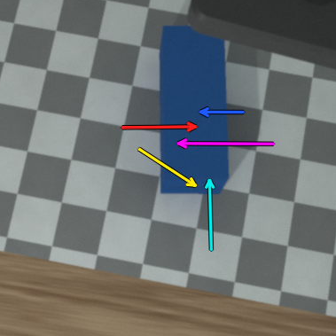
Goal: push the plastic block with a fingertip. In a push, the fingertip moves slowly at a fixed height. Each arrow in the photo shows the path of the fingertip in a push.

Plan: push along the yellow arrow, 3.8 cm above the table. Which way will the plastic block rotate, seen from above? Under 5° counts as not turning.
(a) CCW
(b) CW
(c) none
a
